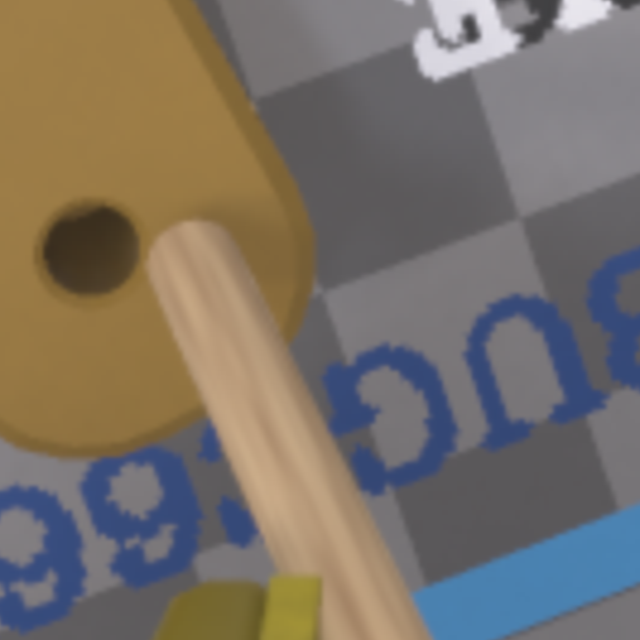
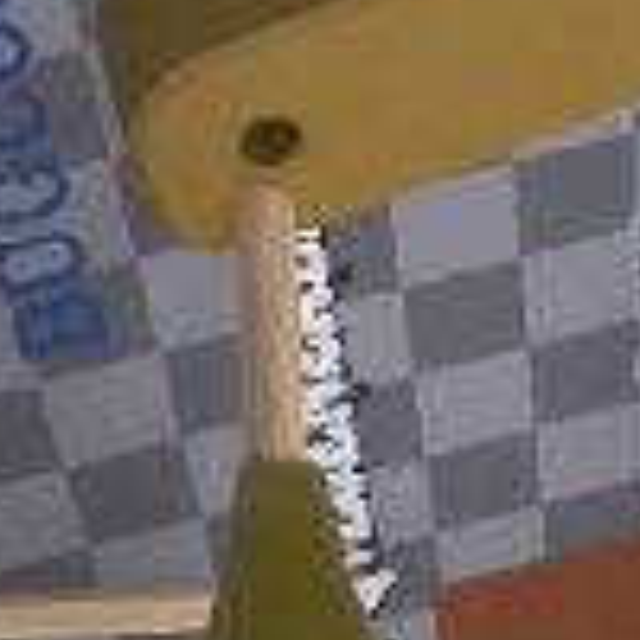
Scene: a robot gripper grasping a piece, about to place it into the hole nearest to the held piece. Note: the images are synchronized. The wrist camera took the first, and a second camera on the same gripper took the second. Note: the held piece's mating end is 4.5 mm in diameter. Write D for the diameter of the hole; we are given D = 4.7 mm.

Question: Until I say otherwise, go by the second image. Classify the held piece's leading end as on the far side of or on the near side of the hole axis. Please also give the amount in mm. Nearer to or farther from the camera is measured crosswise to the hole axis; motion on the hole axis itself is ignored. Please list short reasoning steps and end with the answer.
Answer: The second image: leading end at (265, 211), hole at (271, 146)
The first image: leading end at (192, 261), hole at (93, 253)
Let g be the gap along the axis, d the offset away from the second image's camera, and s the offset to the right in the second image
s ≈ -2.1 mm
In the second image it looks 4.5 mm out along the axis: 0.62 g + 0.78 d + 0.01 s = 4.5
In the first image it looks 4.5 mm across the axis (right is positive): 0.98 d - 0.18 s = 4.5
Solving: g = 2.0 mm, d = 4.2 mm
Final answer: 4.2 mm to the far side
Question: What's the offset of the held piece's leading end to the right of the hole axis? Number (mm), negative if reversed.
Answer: -2.1
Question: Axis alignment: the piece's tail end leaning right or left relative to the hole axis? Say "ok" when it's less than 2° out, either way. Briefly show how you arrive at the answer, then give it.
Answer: Leading end at (265, 211)
20 mm back along its center line: (272, 401)
If it were straight, that would be at (326, 384)
The difference has a component of 57.2 px left
At about 14.29 px/mm, that's 57.2 / 14.29 = 4.0 mm
Its tail end leans asin(4.0 / 20) = 12° that way, so its leading end points right
Final answer: left
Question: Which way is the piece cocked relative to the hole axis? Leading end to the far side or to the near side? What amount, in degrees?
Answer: 0°
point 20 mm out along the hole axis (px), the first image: (131, 379)
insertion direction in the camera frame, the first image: [-0.22, -0.19, 0.96]
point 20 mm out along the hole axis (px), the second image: (333, 314)
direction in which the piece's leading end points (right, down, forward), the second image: [-0.02, -0.68, 0.73]
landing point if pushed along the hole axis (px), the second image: (259, 195)
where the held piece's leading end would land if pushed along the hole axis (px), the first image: (188, 250)
